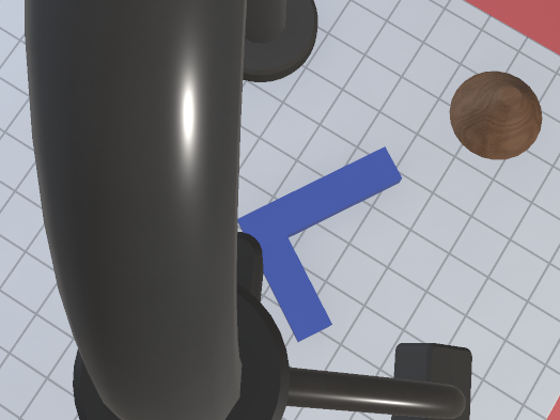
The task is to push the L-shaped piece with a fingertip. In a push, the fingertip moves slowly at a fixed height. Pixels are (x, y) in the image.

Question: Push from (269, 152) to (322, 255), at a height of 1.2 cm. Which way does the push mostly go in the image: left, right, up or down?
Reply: down

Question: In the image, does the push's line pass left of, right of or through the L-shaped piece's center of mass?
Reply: Through it

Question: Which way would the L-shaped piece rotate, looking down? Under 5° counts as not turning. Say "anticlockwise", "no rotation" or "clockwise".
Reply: no rotation
